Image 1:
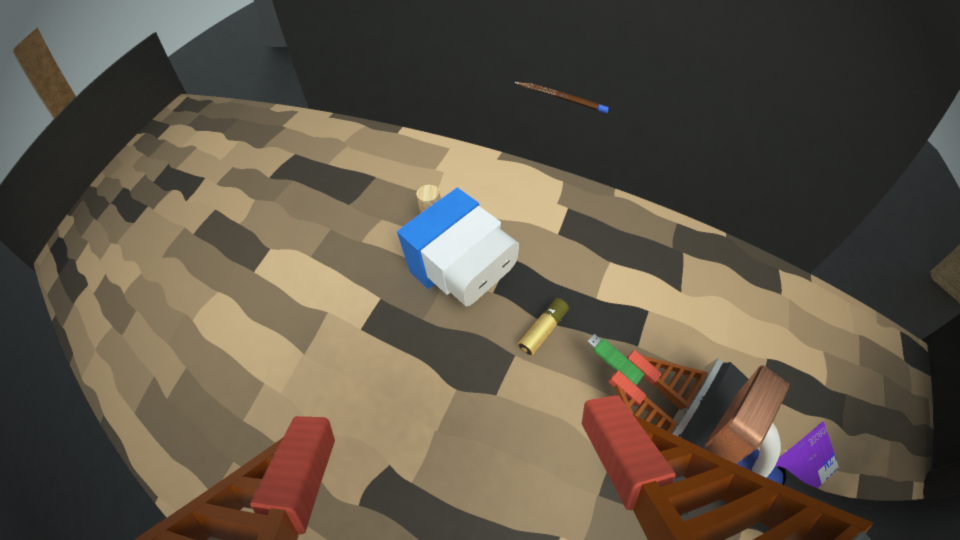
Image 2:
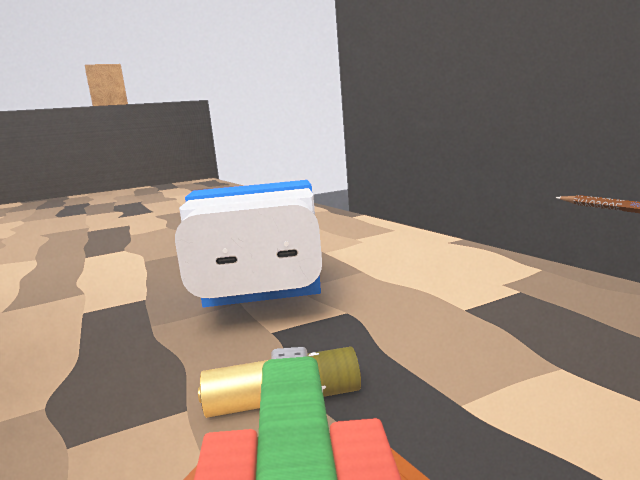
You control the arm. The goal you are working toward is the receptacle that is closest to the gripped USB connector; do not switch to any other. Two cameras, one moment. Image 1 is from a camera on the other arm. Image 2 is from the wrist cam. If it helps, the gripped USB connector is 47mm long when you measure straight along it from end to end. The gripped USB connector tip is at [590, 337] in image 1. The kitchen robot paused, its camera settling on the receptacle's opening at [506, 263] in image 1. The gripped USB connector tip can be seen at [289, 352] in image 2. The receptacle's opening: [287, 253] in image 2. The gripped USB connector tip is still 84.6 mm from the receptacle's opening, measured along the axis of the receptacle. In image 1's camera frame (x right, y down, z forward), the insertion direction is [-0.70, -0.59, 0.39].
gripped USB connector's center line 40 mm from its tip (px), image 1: [632, 374]
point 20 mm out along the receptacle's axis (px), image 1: [525, 279]
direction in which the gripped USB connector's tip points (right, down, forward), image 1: [-0.69, -0.61, 0.38]
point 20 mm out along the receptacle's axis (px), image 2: [289, 267]
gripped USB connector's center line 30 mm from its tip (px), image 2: [294, 440]
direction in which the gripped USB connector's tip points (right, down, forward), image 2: [-0.08, -0.26, 0.96]
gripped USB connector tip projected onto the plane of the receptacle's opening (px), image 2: [280, 256]
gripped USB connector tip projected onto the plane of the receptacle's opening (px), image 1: [503, 266]
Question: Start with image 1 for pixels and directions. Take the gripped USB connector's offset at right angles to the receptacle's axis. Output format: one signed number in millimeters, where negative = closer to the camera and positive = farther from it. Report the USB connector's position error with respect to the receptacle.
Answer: -0.7
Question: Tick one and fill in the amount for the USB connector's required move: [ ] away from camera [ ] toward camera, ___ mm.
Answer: Away from camera, 0.7 mm
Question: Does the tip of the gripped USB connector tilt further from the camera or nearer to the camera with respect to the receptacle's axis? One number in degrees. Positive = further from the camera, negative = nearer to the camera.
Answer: -1
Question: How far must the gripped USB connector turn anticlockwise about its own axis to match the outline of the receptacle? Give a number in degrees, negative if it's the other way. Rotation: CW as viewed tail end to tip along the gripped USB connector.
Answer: +3
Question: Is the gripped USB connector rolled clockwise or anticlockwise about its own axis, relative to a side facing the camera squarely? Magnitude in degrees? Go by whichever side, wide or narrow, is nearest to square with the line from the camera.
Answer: Hard to tell from this view: somewhere between 54° clockwise and 14° clockwise. A closer look or another angle would help.
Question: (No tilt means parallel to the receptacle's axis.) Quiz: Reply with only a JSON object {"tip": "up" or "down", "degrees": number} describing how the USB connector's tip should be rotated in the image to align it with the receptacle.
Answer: {"tip": "down", "degrees": 2}
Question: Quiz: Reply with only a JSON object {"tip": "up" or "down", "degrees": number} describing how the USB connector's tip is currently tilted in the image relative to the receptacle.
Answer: {"tip": "up", "degrees": 2}
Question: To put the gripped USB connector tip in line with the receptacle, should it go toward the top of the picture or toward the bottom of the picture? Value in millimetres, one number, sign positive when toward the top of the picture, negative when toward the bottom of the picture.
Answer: +3.1
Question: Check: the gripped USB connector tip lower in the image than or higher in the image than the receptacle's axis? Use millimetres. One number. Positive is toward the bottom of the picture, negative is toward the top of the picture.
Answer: +3.1
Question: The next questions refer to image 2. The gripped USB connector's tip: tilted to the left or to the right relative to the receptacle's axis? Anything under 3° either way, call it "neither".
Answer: neither
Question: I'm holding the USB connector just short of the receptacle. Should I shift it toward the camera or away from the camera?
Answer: I should shift it toward the camera.
